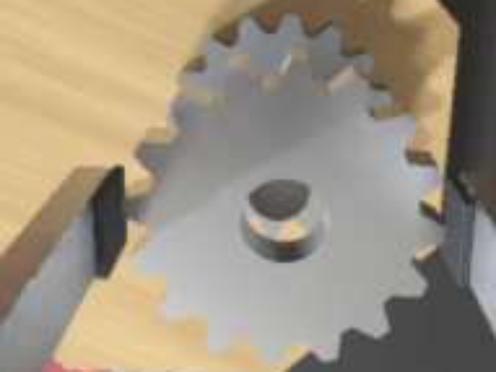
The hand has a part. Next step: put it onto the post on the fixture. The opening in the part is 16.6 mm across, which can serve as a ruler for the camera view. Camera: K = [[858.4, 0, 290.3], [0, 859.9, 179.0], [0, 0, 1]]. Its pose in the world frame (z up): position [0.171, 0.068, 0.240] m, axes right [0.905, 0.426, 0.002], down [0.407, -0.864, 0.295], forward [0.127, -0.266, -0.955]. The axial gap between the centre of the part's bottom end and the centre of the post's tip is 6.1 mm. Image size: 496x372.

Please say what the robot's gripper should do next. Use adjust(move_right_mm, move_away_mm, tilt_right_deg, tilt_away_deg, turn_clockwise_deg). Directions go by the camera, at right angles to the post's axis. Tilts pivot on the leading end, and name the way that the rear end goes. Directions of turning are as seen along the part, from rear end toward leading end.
adjust(-1.2, -0.2, 0, 0, 0)
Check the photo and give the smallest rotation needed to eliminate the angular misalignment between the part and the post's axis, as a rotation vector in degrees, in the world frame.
[0, 0, 0]
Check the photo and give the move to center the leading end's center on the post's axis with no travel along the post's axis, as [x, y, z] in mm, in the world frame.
[-1.2, -0.3, 0.0]
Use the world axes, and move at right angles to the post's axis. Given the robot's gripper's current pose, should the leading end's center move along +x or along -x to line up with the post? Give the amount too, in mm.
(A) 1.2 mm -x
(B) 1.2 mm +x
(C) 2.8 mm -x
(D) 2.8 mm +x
A
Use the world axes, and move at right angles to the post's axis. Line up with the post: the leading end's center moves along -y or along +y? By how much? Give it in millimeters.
0.3 mm -y
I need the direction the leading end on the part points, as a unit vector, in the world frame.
[0.00, 0.00, -1.00]
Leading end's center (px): [284, 201]
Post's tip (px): [278, 191]
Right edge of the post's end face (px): [309, 192]
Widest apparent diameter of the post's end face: 63 px
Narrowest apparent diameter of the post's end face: 60 px
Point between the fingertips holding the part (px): [284, 206]
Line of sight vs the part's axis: 19°
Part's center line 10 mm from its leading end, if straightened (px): [284, 218]
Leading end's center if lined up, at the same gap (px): [278, 200]
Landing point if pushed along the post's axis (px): [284, 192]
